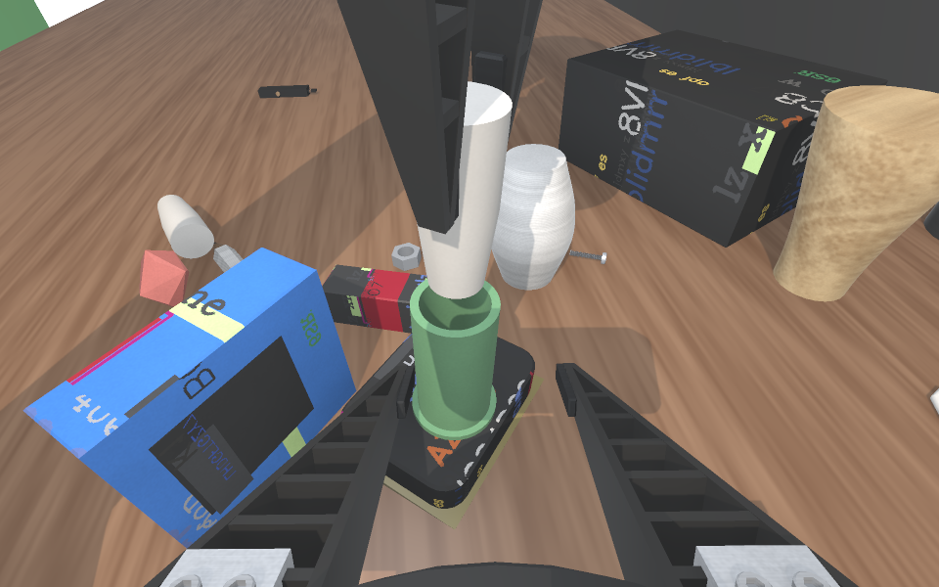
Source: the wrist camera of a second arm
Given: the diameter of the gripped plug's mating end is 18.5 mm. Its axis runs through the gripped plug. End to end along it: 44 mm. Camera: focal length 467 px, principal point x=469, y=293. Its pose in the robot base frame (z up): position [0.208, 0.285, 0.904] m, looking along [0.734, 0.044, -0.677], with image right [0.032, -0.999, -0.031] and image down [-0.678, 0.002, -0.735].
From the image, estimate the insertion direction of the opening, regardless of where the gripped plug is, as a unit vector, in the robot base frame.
[0.03, 0.06, -1.00]
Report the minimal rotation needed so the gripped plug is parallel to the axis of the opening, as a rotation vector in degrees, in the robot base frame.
[0, 0, 0]
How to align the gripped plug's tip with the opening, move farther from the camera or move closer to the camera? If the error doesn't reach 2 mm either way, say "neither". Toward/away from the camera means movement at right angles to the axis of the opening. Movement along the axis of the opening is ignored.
neither
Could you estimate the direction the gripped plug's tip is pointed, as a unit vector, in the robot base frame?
[0.03, 0.06, -1.00]
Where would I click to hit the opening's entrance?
x=455, y=302
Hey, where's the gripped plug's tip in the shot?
x=456, y=278
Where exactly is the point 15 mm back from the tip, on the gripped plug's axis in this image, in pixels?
x=456, y=230
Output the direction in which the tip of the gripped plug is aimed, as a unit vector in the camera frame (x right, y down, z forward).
[-0.03, 0.71, 0.70]
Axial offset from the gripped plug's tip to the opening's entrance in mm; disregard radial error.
8.3 mm
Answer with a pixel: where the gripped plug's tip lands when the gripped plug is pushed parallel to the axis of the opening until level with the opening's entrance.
x=455, y=302
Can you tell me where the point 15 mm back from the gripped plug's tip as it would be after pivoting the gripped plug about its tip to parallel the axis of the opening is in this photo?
x=456, y=230
